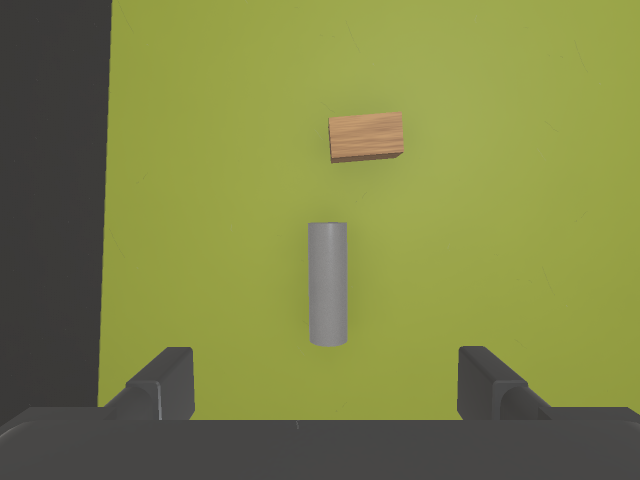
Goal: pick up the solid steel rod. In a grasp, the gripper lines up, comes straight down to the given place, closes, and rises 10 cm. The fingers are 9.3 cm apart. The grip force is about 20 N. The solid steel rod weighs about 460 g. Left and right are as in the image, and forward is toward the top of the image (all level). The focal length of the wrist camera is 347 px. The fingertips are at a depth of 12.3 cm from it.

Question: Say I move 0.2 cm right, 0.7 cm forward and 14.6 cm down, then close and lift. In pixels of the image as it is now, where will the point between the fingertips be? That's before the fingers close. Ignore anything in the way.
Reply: (327, 279)

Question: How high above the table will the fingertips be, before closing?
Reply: 0.6 cm

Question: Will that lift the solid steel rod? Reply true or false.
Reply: true
